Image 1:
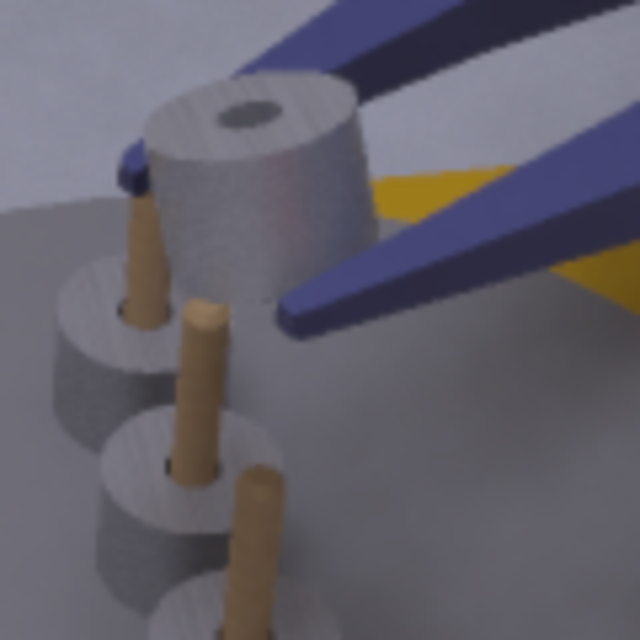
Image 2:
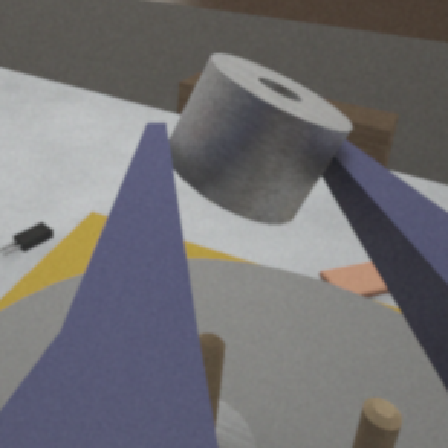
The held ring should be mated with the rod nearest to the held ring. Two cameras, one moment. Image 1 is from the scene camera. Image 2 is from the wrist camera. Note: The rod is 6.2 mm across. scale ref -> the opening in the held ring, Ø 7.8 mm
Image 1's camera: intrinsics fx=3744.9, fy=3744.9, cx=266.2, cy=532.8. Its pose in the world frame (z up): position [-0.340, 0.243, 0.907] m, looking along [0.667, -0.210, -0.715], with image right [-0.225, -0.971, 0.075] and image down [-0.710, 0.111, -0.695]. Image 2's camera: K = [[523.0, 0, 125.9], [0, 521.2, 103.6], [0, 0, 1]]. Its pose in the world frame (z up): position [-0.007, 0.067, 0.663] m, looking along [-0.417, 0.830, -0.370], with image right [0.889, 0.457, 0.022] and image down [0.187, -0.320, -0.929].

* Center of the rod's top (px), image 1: (262, 475)
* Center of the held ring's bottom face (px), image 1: (275, 257)
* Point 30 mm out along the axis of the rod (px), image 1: (281, 295)
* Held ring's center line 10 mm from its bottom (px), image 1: (260, 179)
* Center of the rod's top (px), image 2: (210, 339)
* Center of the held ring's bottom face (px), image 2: (229, 178)
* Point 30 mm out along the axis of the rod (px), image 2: (224, 211)
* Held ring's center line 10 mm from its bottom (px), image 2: (256, 130)
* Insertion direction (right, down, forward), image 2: [-0.02, 0.93, 0.37]
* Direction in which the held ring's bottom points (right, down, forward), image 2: [-0.39, 0.85, 0.34]
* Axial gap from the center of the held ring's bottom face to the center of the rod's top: 36.1 mm
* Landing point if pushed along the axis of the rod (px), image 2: (212, 335)
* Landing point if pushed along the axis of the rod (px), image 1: (253, 476)
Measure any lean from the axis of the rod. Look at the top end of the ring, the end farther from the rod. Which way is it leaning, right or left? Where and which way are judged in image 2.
Right
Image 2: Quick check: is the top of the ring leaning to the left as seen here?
No.
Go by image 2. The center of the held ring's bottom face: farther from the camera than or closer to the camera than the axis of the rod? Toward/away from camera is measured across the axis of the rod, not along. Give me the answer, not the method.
Farther
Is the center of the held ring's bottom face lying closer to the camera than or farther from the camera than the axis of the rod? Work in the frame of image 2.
Farther
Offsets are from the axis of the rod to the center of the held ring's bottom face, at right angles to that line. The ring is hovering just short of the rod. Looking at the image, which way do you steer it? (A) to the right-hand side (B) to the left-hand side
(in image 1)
A
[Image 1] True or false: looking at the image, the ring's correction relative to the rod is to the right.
True
